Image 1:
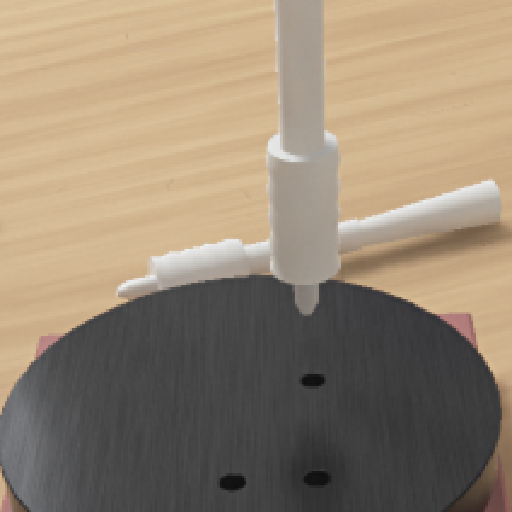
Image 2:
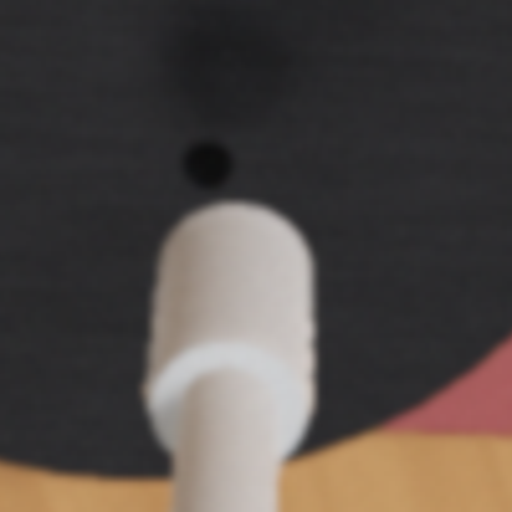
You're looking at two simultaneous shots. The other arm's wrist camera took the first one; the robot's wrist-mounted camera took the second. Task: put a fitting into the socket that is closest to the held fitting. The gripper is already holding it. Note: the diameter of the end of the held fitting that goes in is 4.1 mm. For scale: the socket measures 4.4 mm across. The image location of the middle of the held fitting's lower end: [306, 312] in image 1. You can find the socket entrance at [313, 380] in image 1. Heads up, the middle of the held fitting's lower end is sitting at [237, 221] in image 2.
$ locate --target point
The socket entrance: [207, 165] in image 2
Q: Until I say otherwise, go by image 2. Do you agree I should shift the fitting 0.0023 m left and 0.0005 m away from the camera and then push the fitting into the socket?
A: Not yet. Tilt the fitting's back end 2° right, pivoting on its leading end. Then make that move, and slide it straight in.
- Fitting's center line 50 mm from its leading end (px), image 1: [299, 3]
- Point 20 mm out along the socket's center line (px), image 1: [309, 277]
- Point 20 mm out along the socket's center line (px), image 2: [209, 272]
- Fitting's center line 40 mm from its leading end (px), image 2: [224, 491]
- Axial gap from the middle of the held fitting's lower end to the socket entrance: 0.0121 m
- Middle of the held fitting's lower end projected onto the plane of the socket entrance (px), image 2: [234, 159]
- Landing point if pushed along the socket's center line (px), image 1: [308, 373]
